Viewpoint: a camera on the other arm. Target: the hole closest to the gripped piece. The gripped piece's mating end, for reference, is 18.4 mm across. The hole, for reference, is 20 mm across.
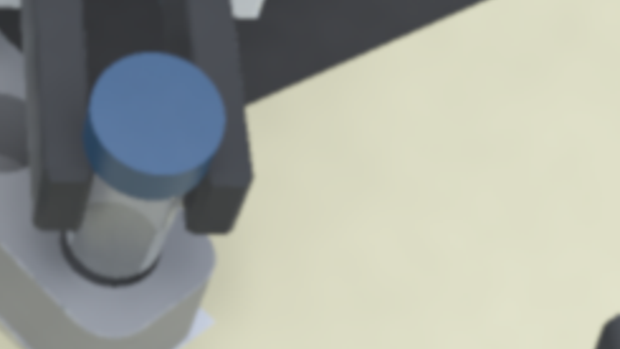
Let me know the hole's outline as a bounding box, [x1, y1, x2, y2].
[59, 201, 161, 287]
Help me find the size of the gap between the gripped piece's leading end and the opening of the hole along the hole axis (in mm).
4.2
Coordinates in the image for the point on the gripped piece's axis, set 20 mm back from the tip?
(131, 186)
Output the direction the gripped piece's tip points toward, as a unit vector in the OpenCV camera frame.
[-0.13, 0.28, 0.95]
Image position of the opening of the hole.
(110, 244)
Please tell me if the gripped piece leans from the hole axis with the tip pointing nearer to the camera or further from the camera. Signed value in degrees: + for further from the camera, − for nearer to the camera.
+9
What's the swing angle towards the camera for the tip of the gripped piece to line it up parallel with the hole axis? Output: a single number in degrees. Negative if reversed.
+9
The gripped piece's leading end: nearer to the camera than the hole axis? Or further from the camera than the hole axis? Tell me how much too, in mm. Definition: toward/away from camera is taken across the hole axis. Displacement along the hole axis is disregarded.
0.9 mm nearer
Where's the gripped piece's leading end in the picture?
(113, 235)
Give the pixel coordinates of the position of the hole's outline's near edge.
(99, 285)
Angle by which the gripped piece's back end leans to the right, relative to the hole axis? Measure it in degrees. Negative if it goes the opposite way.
+2
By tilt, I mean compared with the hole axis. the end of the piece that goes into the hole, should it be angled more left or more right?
right
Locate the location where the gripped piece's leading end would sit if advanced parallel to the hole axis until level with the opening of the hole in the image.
(110, 247)
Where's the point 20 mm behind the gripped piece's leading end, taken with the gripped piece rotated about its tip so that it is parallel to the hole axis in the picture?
(130, 171)
